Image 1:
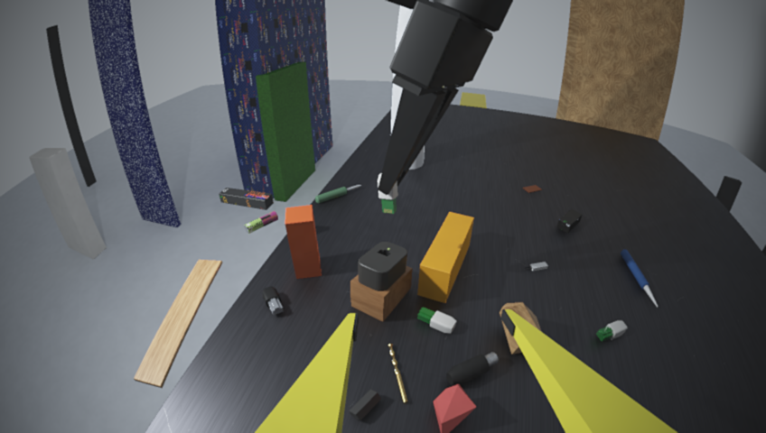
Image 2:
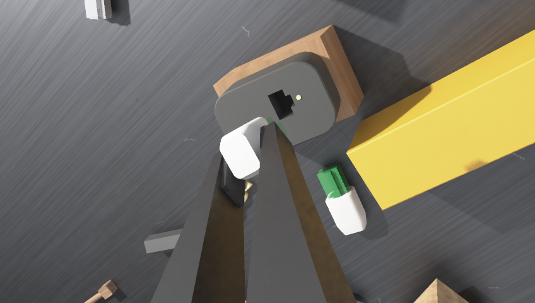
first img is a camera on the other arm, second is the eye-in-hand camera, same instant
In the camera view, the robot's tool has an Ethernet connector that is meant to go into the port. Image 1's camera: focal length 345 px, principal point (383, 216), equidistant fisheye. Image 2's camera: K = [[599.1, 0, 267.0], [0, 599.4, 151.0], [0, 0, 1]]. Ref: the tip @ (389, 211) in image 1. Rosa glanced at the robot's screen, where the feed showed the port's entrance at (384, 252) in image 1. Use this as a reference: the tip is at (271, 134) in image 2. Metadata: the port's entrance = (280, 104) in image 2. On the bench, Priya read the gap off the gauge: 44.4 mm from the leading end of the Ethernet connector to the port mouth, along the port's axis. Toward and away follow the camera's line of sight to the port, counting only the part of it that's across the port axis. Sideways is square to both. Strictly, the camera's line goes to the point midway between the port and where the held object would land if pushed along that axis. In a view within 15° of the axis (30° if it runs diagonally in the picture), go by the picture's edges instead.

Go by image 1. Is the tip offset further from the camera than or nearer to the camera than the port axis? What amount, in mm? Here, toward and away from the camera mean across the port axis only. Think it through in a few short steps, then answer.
Image 1: tip at (389, 211), port at (384, 252)
Image 2: tip at (271, 134), port at (280, 104)
Let g be the gap along the axis, d the offset away from image 1's camera, and s the offset to the right in image 1
s ≈ 2.6 mm
In image 1 it looks 38.7 mm out along the axis: 0.83 g + 0.56 d = 38.7
In image 2 it looks 10.8 mm out along the axis: 0.31 g - 0.95 d + 0.05 s = 10.8
Solving: g = 44.4 mm, d = 3.3 mm
So: 3.3 mm further
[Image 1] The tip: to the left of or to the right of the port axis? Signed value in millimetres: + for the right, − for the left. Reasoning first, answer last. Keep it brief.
Tip at (389, 211), port at (384, 252)
Gap along the axis ≈ 44.4 mm
Pushed straight in, it lands at (386, 251)
Its miss has a component of 2.6 px to the right
Scale that way ≈ 1.0 px/mm
Offset = 2.6 / 1.0 = 2.6 mm
So: 2.6
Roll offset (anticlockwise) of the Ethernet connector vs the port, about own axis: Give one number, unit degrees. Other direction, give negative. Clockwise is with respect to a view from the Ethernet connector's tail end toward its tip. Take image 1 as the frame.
6
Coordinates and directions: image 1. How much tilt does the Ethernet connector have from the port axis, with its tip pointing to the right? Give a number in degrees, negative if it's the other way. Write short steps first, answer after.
Tip at (389, 211)
10 mm back along its center line: (388, 202)
If it were straight, that would be at (390, 202)
The difference has a component of 1.4 px to the left
At about 1.08 px/mm, that's 1.4 / 1.08 = 1.3 mm
Its tail end leans asin(1.3 / 10) = 7° that way, so its tip points to the right
So: 7
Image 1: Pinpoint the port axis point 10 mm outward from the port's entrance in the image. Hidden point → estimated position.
(384, 244)
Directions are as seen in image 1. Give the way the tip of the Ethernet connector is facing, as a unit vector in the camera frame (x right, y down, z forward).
[0.08, 0.91, 0.40]
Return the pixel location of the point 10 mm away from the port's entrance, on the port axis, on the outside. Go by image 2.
(276, 111)
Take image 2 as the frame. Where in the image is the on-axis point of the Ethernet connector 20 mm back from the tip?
(255, 145)
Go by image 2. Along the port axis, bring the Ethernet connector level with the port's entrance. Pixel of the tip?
(290, 102)
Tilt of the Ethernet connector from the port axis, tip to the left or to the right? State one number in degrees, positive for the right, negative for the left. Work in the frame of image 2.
7
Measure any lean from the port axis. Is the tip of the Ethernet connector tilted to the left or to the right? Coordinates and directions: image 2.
The tip is tilted to the right.
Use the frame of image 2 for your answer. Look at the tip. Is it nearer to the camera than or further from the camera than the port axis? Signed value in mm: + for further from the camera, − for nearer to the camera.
-3.3
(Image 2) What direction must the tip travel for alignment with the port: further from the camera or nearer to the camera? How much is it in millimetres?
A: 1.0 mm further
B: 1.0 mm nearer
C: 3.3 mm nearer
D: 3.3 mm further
D
